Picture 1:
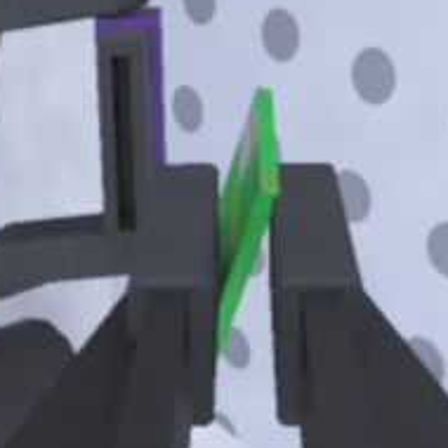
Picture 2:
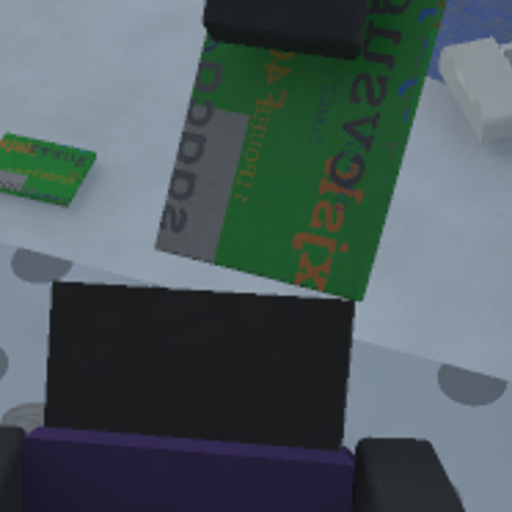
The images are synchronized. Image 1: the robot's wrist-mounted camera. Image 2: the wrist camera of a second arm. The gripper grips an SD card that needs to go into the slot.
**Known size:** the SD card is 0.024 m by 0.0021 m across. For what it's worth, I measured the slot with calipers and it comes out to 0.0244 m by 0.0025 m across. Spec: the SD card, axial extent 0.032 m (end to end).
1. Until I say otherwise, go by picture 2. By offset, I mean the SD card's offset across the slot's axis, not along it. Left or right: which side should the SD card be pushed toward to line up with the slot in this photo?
left
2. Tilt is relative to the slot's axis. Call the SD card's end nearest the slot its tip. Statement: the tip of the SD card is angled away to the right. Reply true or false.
false
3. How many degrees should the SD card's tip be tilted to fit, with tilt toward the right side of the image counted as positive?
10°
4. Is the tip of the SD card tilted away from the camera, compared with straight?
Yes
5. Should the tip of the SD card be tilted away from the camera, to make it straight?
No
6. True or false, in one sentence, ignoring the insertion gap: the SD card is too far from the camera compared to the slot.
True, it is too far from the camera.
